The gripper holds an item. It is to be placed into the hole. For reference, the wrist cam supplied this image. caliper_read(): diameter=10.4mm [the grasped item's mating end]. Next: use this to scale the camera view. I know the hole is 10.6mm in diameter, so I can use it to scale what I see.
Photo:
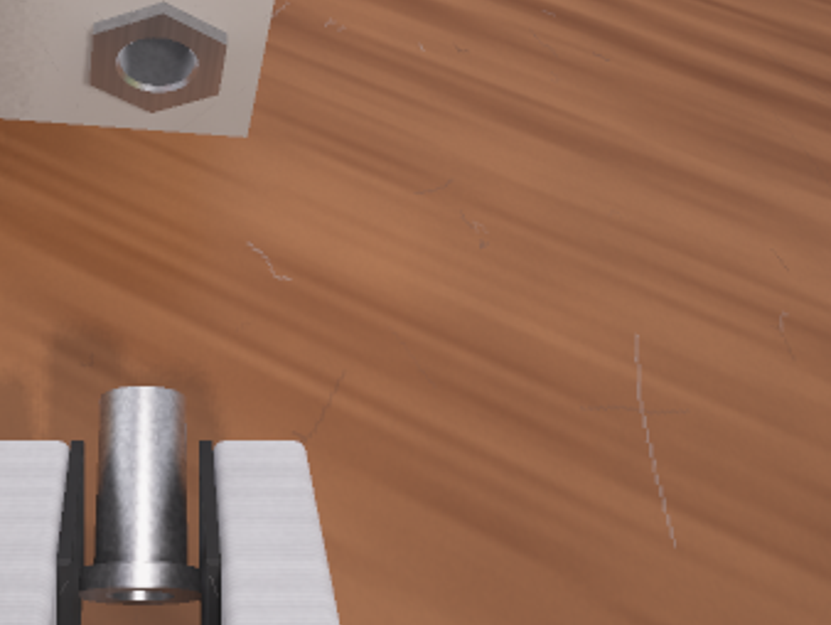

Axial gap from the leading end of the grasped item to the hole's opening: 36 mm
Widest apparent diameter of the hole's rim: 74 px
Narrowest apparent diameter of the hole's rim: 49 px
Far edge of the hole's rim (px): [156, 89]
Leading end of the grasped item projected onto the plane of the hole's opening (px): [153, 134]
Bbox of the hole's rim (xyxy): [119, 40, 194, 89]
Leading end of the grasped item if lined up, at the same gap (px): [146, 331]
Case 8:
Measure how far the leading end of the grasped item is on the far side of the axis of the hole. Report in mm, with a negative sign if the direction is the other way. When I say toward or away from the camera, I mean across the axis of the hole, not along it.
16
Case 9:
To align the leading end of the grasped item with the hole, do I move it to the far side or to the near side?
Near side
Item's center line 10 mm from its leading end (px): [141, 500]
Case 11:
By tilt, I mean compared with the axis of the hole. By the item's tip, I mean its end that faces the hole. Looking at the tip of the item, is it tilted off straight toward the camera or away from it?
Toward
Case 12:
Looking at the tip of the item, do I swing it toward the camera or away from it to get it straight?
Away
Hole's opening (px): [157, 65]
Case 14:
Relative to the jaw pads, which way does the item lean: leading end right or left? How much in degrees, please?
0°
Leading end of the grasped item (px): [143, 398]
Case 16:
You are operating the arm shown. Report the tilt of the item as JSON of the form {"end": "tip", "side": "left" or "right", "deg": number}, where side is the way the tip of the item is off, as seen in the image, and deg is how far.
{"end": "tip", "side": "left", "deg": 2}
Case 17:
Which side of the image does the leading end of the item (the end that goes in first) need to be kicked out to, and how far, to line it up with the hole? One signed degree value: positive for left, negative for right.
-2°
